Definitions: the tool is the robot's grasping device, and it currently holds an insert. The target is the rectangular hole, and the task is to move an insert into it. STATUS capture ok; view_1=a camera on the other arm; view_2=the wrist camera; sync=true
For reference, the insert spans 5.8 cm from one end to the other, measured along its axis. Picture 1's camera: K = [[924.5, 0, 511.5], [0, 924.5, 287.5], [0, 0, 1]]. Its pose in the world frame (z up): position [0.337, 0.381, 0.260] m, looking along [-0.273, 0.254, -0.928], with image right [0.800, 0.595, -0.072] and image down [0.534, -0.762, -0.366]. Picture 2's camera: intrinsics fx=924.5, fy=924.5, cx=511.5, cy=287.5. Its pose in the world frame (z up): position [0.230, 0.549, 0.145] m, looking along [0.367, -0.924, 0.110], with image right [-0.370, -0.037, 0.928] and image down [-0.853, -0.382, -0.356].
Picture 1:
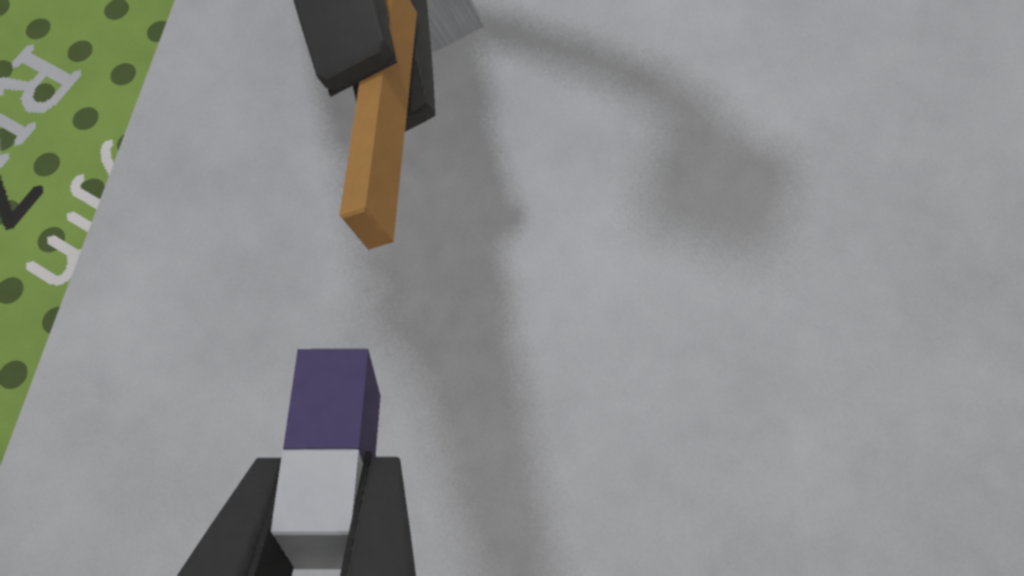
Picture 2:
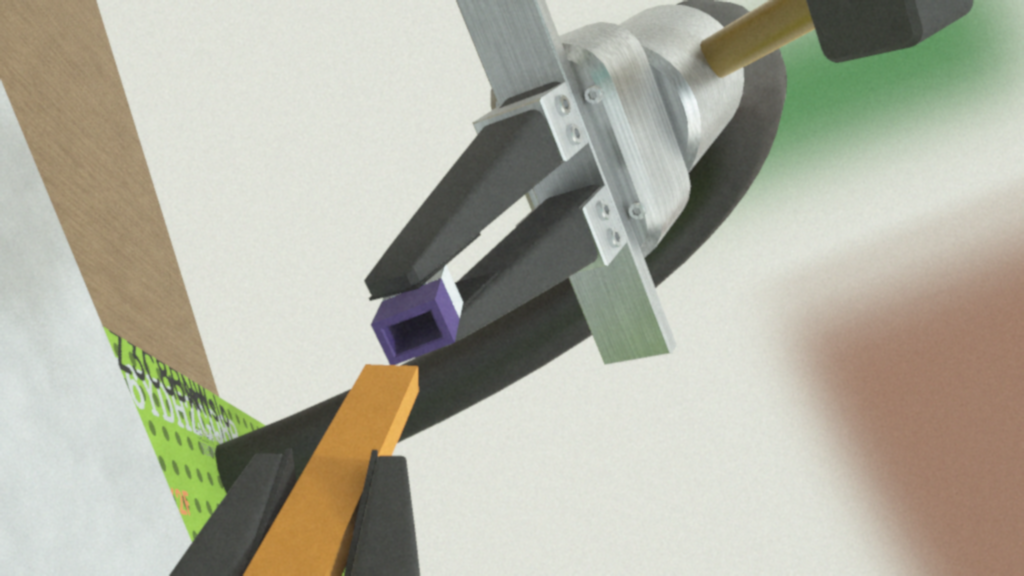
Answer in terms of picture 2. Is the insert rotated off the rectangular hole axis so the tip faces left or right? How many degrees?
right, 3°
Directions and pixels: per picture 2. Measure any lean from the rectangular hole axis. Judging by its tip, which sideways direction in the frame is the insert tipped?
Right
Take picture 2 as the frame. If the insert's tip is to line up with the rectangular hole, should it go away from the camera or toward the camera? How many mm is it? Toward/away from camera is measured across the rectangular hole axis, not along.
away, 1 mm
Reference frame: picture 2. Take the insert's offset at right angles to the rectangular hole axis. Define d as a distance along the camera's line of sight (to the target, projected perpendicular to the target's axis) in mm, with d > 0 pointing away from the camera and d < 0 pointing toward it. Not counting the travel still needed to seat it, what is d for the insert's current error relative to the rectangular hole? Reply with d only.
-1
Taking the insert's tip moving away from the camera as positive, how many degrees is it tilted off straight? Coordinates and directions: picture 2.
-3°
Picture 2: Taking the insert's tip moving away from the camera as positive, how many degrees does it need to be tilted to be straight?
3°
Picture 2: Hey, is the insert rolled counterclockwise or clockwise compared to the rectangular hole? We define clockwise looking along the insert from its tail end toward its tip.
clockwise
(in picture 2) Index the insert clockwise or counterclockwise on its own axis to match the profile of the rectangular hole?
counterclockwise
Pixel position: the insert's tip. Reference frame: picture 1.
[366, 231]
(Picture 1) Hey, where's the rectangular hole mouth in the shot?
[340, 373]
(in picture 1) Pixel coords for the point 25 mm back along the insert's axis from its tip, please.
[381, 117]
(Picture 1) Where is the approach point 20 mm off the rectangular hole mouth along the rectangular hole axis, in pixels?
[354, 251]
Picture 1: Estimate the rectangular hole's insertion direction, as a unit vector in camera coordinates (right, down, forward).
[0.00, 0.83, -0.56]
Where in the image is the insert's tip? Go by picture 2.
[392, 376]
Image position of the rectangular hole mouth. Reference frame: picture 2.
[412, 333]
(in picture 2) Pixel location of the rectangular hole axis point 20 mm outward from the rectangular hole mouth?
[398, 375]
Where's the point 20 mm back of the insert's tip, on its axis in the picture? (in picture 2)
[362, 436]
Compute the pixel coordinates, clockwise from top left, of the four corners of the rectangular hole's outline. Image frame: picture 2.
[382, 329], [430, 311], [442, 337], [395, 355]
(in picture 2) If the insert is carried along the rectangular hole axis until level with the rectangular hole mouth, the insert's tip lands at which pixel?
[410, 326]
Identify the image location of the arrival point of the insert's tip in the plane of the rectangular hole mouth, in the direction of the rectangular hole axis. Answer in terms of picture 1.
[351, 372]
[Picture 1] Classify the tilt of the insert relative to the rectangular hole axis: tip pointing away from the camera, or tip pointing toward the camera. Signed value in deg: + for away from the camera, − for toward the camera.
-4
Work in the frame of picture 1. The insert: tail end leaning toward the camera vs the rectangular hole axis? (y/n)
no
